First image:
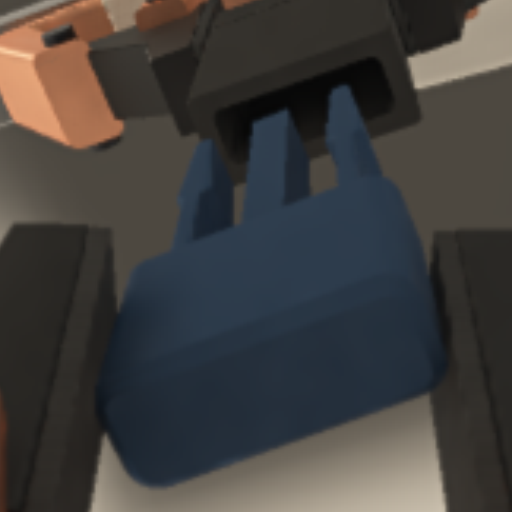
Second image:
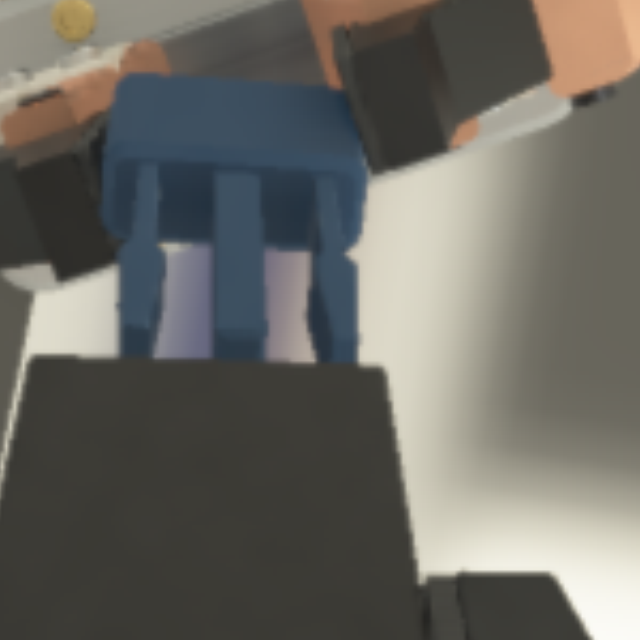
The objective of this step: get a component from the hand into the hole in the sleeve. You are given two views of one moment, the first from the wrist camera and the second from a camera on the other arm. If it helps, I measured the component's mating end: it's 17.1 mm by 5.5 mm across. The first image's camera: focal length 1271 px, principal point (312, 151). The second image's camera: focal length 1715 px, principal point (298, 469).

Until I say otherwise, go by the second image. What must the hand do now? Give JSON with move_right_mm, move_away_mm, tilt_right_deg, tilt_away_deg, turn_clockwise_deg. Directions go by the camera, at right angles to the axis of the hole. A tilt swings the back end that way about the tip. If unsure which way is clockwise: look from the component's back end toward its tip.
{"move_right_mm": -2.0, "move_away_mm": 0.3, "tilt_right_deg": 1, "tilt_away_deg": 0, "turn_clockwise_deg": 2}
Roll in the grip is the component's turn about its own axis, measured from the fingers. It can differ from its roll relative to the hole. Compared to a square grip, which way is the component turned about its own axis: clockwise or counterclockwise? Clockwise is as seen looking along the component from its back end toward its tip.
Counterclockwise
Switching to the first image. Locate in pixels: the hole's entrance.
(304, 111)
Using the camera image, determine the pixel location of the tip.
(282, 140)
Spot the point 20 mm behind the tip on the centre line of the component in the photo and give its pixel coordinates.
(277, 221)
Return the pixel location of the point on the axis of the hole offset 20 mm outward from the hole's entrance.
(302, 182)
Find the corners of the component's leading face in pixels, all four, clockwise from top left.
(195, 144), (347, 84), (369, 136), (219, 194)
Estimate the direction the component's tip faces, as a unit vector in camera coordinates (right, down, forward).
[-0.01, -0.33, 0.94]
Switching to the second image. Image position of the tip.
(239, 369)
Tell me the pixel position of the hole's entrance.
(206, 432)
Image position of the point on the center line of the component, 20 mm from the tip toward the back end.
(235, 245)
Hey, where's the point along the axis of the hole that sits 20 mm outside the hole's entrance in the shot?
(209, 291)
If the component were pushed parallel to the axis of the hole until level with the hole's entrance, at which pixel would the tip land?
(239, 429)
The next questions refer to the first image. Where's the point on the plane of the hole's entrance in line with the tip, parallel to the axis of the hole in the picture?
(284, 115)
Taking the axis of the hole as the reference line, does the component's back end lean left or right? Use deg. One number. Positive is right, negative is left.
0.5
